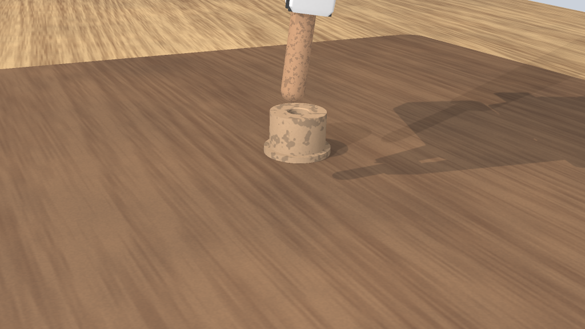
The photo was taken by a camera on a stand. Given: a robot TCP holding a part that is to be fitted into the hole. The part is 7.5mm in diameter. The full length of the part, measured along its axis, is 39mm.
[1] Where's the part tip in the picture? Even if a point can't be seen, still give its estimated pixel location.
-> x=291, y=101
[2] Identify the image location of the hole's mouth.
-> x=298, y=111
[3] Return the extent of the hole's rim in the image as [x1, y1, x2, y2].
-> [287, 107, 309, 114]
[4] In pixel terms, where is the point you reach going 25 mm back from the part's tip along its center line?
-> x=302, y=20
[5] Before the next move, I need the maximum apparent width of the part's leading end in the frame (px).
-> 11 px
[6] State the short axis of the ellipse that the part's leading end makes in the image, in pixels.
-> 2 px
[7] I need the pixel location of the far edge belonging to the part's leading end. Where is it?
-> x=291, y=100
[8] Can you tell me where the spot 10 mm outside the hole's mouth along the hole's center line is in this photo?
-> x=299, y=84
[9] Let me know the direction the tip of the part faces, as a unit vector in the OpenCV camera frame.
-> [-0.14, 0.94, 0.32]
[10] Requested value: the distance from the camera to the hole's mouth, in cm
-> 23.7 cm
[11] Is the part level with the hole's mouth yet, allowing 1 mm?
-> no
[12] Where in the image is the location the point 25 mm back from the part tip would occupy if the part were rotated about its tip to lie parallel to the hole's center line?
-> x=293, y=20
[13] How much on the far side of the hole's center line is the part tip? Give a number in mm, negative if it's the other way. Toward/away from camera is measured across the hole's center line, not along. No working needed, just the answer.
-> -32.3
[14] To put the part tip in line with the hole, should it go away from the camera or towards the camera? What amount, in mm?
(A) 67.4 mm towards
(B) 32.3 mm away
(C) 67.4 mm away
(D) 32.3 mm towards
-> B
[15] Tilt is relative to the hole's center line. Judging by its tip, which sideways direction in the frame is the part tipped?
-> Left
